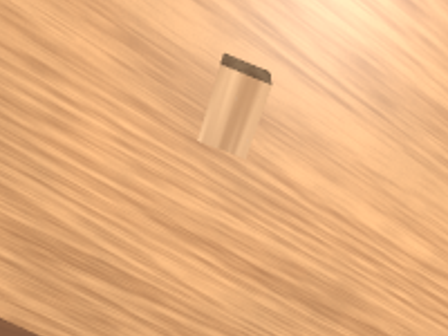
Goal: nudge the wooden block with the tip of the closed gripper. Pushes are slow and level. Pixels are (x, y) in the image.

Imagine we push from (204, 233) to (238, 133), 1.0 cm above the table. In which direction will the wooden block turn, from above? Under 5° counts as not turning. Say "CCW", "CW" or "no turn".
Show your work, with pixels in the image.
In the image, it goes mostly up.
The center of mass is at (234, 105).
The push's line passes right of the center of mass.
Pushing up, right of the center of mass, turns it counterclockwise.
Answer: CCW
